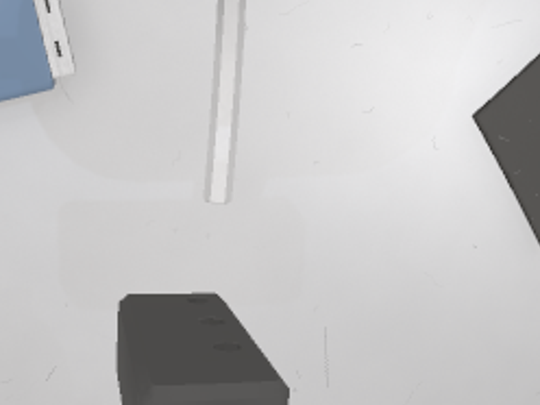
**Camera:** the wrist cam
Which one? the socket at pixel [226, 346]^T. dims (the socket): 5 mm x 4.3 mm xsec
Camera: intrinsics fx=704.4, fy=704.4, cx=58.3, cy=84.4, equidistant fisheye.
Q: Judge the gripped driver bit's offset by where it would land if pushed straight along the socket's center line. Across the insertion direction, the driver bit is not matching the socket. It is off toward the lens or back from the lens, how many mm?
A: Toward the lens, 6.1 mm.
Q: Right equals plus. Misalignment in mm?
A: -2.8 mm
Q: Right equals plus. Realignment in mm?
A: 2.8 mm
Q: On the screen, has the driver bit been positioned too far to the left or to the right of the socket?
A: It has been positioned too far to the left.
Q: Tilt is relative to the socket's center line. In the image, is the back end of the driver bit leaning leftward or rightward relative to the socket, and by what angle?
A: Rightward, 3°
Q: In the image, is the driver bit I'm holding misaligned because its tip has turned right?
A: No
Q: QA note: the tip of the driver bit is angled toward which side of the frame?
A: Left
